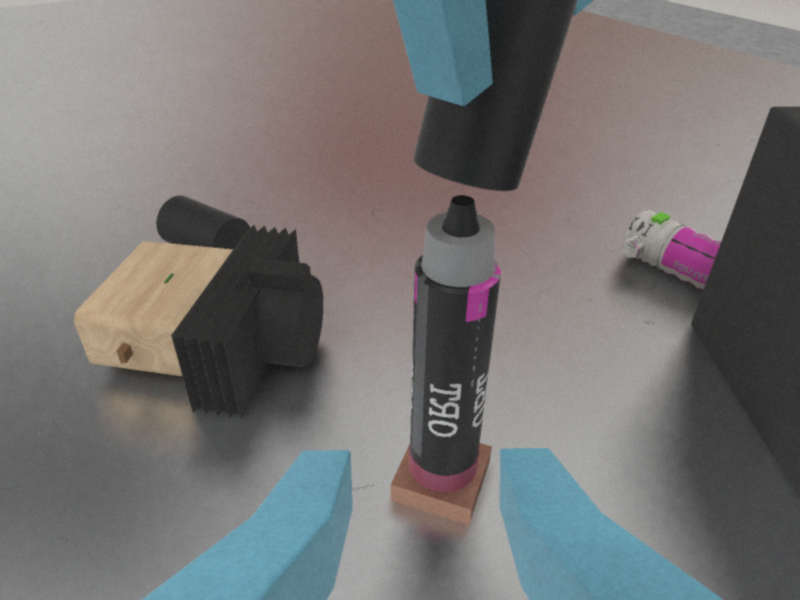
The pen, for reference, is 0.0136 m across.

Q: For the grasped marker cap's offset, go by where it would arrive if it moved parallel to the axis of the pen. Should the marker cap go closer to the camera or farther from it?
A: Closer

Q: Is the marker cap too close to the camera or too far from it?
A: Too far

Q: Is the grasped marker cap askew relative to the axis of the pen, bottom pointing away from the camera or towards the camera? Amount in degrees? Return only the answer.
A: towards, 13.8°

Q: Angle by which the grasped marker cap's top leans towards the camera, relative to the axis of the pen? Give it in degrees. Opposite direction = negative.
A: -13.8

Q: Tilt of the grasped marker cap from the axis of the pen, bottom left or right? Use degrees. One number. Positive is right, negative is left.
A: -11.2

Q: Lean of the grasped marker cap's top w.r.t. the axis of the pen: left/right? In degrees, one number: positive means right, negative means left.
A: 11.2

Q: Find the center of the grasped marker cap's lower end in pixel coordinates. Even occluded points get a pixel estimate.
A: (465, 173)

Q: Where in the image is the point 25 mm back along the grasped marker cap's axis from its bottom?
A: (508, 18)

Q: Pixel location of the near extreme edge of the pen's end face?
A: (462, 206)

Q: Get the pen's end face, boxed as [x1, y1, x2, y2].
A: [451, 195, 474, 206]

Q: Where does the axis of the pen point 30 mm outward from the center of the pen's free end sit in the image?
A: (476, 15)

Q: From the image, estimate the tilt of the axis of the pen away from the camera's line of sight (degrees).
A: 62.4°

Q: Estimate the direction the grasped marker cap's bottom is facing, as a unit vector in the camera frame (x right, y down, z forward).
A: [-0.23, 0.89, 0.40]

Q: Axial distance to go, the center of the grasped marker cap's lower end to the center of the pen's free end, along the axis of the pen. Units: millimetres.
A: 4 mm

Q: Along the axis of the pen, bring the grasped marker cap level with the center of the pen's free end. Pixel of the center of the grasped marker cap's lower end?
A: (463, 195)

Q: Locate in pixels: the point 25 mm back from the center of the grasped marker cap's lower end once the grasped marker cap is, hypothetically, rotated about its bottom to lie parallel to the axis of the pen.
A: (477, 18)
